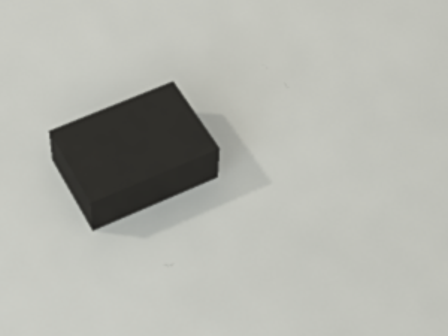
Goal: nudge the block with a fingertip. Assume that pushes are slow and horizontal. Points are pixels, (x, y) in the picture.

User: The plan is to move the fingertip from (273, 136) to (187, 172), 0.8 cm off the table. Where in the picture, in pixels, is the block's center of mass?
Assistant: (133, 154)

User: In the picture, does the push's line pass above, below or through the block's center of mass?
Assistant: Below it

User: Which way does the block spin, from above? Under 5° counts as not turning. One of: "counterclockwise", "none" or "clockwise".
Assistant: clockwise
